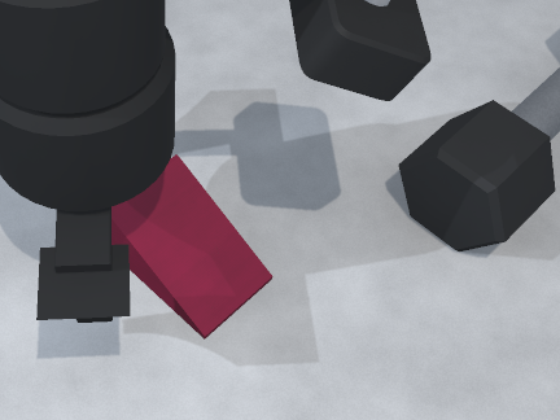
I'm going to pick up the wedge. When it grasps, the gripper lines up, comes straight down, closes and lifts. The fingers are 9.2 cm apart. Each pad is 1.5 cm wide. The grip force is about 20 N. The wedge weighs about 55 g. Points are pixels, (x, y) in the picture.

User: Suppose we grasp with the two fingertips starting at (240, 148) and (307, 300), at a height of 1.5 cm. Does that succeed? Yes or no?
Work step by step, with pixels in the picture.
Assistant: Way in: clear.
Between the pads: nothing. They close 1.1 cm to the side of it.
Answer: No
